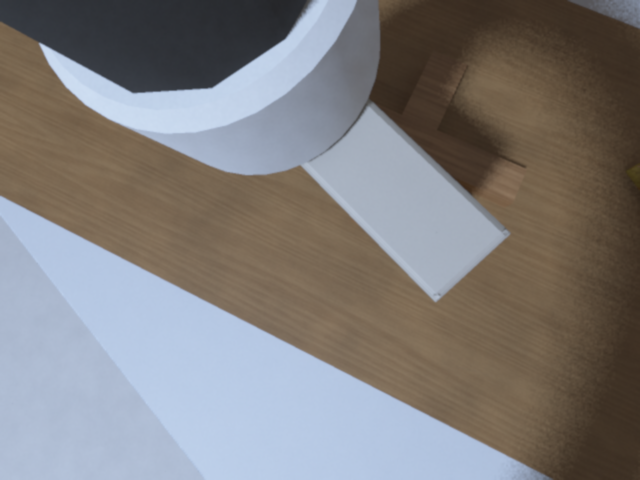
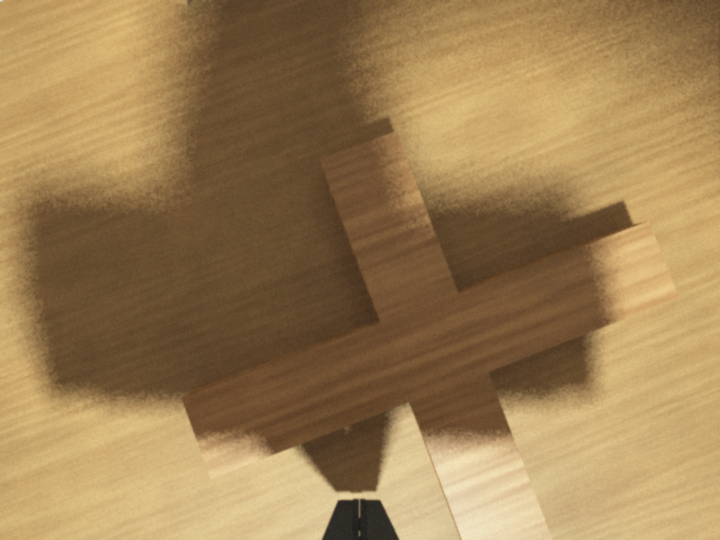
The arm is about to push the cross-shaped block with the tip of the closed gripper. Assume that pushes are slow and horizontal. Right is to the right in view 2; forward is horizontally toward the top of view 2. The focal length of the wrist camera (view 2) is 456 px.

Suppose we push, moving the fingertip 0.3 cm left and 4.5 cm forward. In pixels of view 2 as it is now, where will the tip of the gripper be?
(349, 347)

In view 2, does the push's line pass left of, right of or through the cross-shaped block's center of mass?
Left of it

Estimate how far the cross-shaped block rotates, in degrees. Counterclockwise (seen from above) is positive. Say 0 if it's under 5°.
-17
